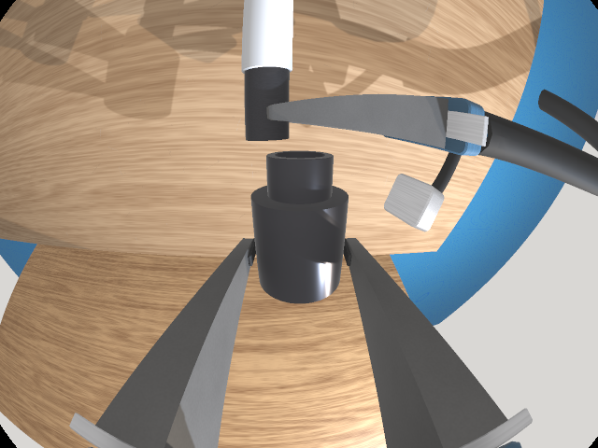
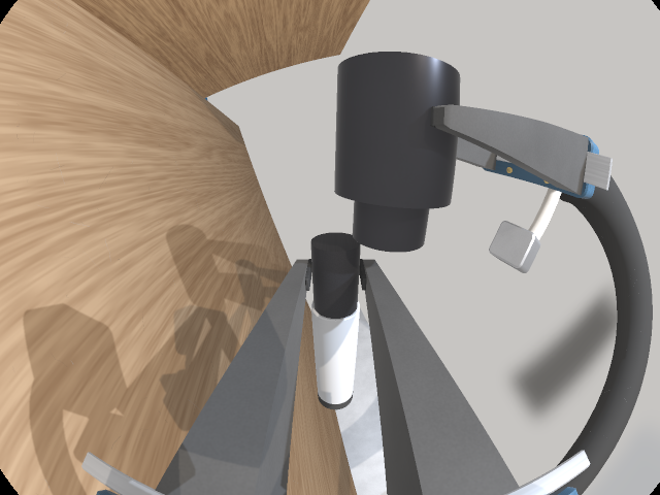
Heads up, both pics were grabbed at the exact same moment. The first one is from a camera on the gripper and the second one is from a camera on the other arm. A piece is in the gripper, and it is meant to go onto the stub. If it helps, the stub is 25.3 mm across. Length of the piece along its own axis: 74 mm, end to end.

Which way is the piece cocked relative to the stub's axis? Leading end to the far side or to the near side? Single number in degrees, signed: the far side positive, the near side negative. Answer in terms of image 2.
-1
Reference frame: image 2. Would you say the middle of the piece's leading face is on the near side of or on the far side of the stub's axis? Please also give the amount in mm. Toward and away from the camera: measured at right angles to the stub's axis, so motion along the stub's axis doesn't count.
near side, 8.3 mm
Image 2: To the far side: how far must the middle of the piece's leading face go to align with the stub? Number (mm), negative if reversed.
8.3
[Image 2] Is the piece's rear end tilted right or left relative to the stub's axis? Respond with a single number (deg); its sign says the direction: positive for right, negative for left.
1
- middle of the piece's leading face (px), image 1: (299, 154)
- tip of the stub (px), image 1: (267, 138)
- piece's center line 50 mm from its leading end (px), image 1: (299, 242)
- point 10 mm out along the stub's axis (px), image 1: (267, 155)
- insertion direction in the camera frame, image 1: [0.01, -0.90, -0.44]
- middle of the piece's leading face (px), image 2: (388, 237)
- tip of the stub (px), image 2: (335, 241)
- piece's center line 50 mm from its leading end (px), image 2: (397, 126)
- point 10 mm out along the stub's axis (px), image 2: (335, 222)
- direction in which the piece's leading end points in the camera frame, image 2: [-0.02, 0.92, 0.40]
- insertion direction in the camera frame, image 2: [0.00, 0.92, 0.40]
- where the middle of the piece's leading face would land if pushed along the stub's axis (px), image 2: (387, 250)
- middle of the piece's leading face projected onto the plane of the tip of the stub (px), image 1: (300, 141)
